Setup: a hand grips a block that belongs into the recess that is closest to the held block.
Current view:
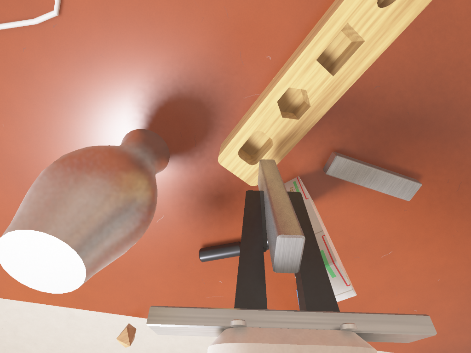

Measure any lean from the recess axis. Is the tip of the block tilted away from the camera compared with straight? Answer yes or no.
yes
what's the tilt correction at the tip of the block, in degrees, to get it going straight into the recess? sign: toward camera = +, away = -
+2°
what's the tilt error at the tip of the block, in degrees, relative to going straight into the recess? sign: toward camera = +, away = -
-2°
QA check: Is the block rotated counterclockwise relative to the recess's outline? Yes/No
Yes
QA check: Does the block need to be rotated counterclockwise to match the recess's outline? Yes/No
No
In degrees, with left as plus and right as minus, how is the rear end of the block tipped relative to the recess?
-2°
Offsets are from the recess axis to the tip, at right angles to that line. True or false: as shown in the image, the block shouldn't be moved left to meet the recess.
False
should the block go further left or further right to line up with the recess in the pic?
further left
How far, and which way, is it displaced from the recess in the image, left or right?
4.3 mm right
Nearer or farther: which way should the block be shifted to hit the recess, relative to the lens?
Nearer
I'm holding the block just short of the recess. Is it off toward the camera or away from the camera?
It's off away from the camera.
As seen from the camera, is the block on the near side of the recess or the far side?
far
